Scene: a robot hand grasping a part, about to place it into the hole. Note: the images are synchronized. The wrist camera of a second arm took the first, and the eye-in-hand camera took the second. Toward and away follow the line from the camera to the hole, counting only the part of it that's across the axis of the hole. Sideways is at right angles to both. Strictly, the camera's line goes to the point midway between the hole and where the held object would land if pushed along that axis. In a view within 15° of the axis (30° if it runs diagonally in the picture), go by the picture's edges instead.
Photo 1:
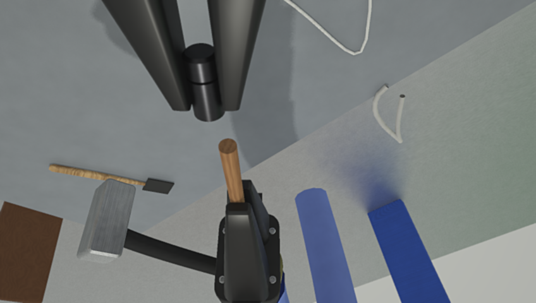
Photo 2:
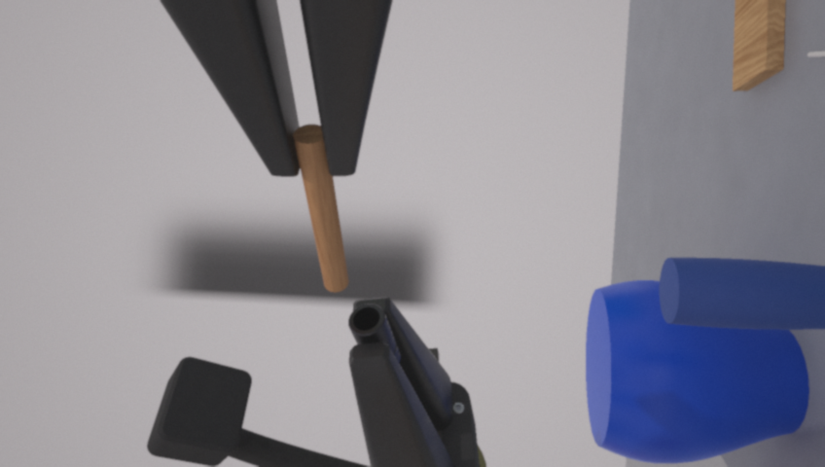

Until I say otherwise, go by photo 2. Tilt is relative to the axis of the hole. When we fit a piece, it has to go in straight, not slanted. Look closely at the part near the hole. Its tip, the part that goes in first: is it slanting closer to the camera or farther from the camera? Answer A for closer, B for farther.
B
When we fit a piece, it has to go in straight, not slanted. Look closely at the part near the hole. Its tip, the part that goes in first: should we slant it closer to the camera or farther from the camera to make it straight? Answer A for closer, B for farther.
A
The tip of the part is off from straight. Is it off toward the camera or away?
away
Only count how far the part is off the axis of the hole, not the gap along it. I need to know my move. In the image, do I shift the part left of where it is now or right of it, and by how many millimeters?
Right of it, 3 mm
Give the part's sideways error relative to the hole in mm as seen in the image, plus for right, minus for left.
-3 mm
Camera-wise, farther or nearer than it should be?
Farther
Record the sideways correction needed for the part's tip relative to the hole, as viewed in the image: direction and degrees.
Right, 9°
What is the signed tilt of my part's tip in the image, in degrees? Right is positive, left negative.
-9°
